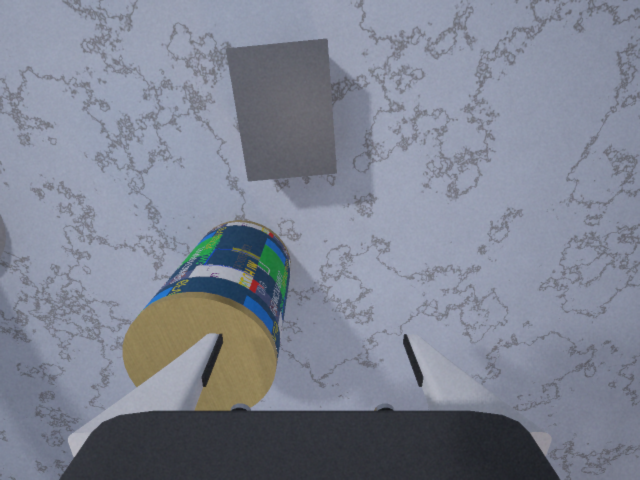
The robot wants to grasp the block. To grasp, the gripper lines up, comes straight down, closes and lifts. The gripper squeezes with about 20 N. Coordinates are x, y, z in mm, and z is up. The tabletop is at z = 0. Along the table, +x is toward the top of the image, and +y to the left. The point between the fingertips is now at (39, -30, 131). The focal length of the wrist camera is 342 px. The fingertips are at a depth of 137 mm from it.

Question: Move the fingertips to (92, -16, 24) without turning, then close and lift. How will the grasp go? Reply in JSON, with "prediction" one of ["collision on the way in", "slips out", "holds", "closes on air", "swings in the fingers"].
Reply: {"prediction": "holds"}
